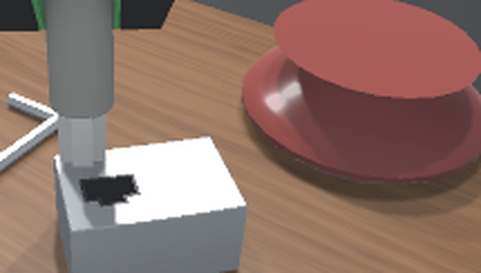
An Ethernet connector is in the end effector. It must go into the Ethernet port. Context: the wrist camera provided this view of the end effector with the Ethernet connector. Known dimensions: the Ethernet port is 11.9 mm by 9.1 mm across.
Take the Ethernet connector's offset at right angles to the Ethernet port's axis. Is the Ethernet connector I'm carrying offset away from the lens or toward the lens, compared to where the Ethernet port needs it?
It's offset away from the lens.
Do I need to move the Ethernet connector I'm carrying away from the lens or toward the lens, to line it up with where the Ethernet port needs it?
I need to move it toward the lens.
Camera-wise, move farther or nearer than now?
Nearer
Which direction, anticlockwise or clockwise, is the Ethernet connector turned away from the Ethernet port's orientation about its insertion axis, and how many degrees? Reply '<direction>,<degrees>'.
clockwise,10
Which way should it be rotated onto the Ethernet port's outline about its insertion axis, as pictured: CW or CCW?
CCW
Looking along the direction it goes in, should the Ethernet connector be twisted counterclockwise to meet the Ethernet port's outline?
Yes.
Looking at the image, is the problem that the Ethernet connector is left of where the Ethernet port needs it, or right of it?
It's left of it.
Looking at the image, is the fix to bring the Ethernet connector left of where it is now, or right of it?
The fix is to bring it right.
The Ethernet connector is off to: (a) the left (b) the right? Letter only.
a
